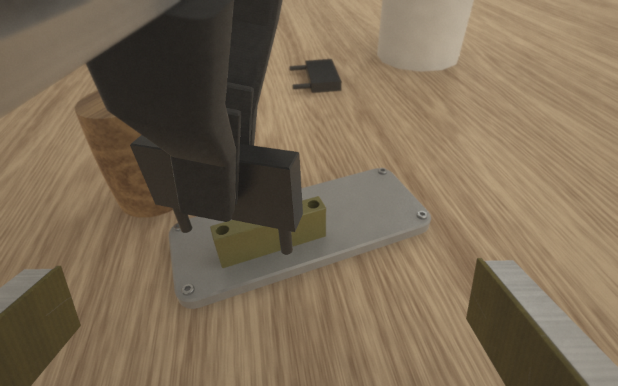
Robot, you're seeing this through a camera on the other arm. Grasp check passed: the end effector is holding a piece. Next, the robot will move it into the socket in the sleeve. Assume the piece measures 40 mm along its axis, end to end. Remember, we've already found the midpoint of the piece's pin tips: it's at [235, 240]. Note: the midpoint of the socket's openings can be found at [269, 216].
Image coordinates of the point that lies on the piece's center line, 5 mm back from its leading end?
[232, 230]
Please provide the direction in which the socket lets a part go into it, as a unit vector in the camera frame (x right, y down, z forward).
[0.03, 0.75, 0.66]
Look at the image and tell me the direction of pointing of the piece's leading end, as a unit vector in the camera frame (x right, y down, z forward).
[0.03, 0.75, 0.66]
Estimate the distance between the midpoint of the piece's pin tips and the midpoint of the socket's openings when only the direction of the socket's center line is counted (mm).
8 mm
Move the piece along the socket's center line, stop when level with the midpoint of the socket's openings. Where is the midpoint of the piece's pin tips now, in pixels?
[238, 254]
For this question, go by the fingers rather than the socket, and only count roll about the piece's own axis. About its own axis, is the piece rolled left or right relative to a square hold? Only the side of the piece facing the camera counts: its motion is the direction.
left
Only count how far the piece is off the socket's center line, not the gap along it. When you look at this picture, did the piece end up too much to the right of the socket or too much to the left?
left
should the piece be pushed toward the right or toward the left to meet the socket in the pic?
toward the right
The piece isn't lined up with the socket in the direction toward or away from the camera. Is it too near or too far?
Too near
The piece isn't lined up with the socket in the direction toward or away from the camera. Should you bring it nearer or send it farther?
Farther
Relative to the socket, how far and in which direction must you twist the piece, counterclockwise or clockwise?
Twist it 37° counterclockwise.
